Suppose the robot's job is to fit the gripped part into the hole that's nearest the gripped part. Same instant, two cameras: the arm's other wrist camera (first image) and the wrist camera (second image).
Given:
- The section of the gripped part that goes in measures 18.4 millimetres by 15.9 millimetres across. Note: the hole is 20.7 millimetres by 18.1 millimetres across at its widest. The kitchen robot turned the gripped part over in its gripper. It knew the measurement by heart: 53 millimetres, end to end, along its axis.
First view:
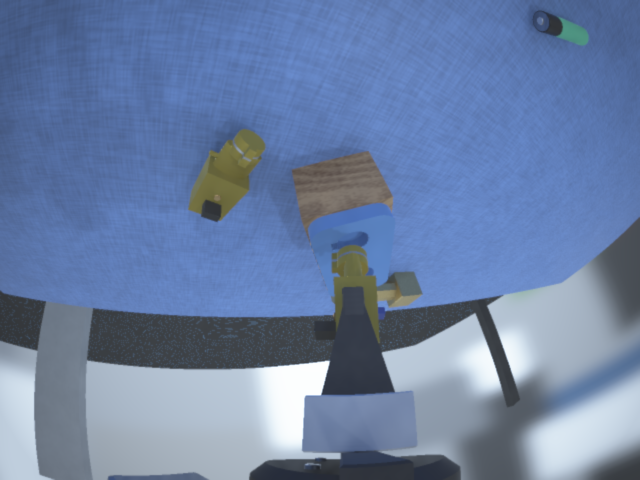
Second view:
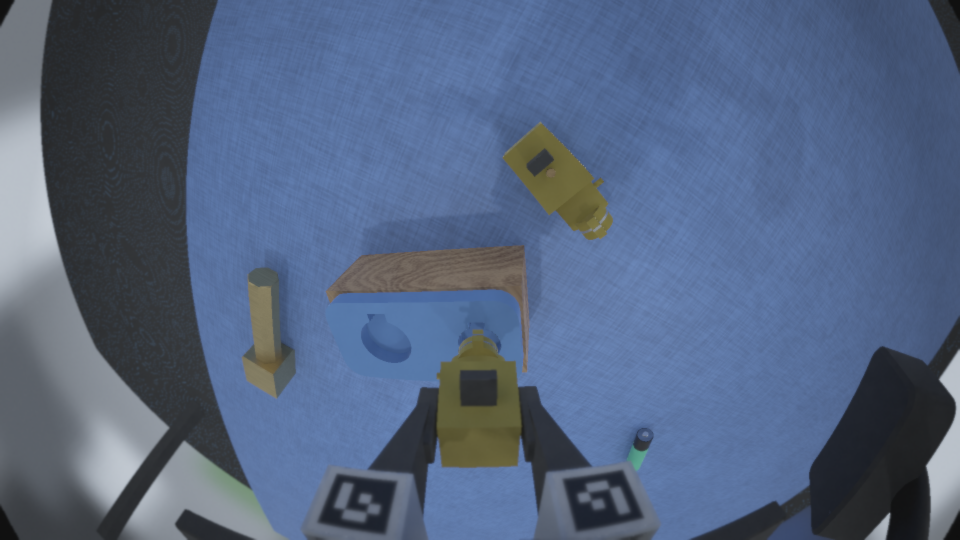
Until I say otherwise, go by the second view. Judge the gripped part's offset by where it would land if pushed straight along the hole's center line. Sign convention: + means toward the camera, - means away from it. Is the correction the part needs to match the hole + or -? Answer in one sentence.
The correction is -.
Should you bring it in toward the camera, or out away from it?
Out away from it
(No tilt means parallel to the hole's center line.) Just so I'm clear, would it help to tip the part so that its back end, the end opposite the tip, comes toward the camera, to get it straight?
No
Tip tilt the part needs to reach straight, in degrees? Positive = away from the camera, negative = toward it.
-13.6°
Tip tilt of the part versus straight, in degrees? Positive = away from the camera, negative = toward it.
+13.6°
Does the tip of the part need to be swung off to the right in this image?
Yes.
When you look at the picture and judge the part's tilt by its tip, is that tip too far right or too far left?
The tip is too far left.
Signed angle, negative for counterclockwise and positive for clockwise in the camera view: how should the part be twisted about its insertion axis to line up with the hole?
-6.0°
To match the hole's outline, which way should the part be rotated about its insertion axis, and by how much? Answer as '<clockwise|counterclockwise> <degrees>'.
counterclockwise 6.0
